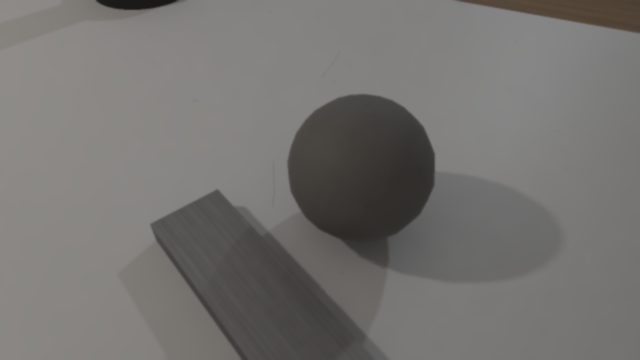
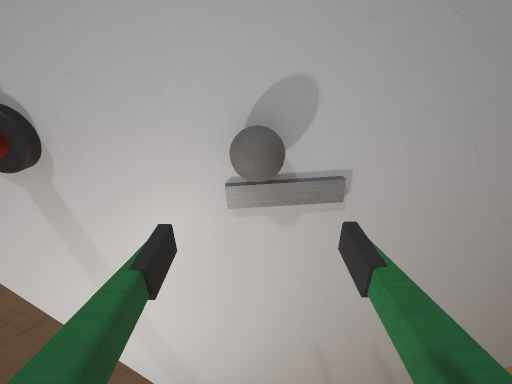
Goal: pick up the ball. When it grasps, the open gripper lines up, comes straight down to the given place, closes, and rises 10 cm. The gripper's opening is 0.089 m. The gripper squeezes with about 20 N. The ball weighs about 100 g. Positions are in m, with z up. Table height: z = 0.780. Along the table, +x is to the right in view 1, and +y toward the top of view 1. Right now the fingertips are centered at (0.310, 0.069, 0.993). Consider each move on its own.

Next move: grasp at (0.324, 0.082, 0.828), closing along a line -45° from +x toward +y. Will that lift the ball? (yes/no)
no

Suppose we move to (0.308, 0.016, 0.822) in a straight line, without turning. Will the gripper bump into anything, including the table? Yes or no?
Yes

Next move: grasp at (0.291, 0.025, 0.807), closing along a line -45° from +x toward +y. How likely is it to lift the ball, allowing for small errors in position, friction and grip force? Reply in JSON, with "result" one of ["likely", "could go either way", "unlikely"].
{"result": "unlikely"}

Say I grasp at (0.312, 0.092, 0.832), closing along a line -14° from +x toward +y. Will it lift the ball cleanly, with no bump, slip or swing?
No.

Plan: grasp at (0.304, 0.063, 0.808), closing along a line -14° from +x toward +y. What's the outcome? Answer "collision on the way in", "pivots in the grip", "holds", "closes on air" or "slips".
holds

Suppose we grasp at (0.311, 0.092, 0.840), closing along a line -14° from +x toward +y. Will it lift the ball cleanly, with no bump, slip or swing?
No

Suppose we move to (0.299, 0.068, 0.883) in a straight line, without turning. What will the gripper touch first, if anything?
Nothing

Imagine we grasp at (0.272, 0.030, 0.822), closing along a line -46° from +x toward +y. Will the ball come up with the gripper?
No

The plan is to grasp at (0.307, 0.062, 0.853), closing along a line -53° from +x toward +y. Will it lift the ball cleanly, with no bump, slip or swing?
No

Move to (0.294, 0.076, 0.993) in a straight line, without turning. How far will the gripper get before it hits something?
All the way

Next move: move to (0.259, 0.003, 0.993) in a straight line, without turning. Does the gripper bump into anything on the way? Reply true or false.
false

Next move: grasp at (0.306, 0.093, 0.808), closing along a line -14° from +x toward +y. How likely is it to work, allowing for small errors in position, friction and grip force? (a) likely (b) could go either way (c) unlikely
b
